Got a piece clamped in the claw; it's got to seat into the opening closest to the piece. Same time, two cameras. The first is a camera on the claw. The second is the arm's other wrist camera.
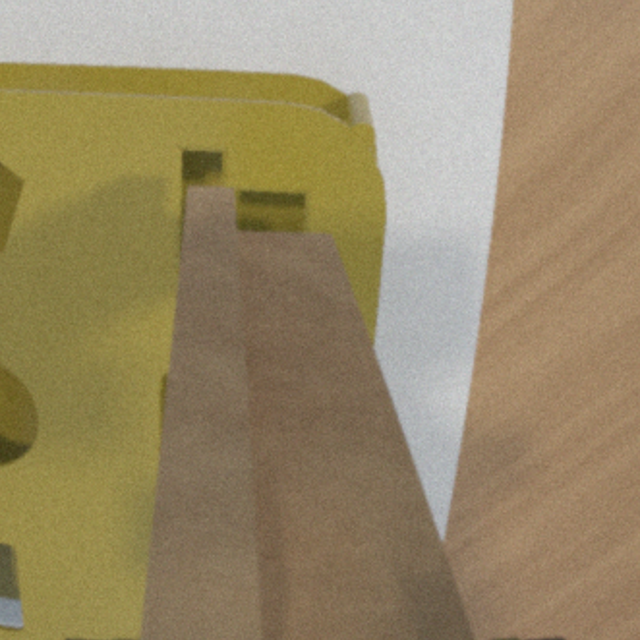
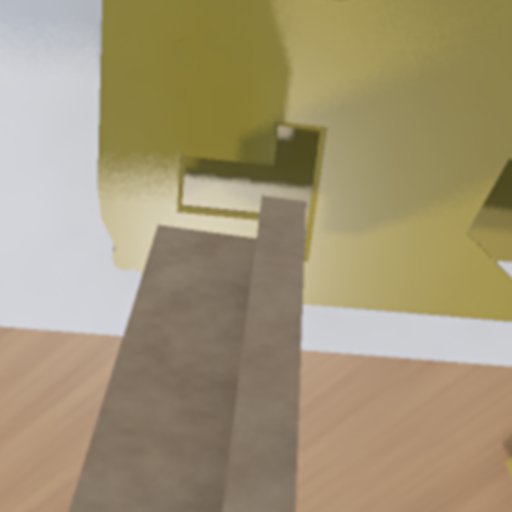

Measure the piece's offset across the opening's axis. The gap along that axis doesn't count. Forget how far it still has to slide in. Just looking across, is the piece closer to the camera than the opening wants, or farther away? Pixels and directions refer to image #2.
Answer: farther away

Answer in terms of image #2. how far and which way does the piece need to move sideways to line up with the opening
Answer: 5.1 mm right

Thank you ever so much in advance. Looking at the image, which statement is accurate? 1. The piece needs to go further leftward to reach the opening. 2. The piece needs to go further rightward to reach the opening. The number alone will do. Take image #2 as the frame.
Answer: 2

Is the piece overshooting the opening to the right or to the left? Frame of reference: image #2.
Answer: left

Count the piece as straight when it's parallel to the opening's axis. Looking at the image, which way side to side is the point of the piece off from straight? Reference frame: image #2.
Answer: Right

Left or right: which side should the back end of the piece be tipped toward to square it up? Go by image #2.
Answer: Right
